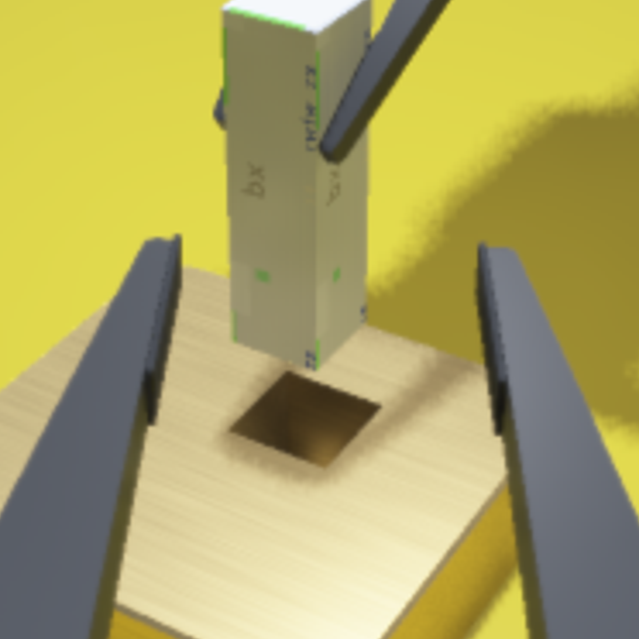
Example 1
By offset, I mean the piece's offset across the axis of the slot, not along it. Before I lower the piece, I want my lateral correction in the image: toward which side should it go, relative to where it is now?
The right.

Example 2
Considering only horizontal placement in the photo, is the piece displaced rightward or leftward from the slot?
It's displaced leftward.

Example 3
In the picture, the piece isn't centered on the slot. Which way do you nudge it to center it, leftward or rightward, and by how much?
Rightward, 1.1 mm
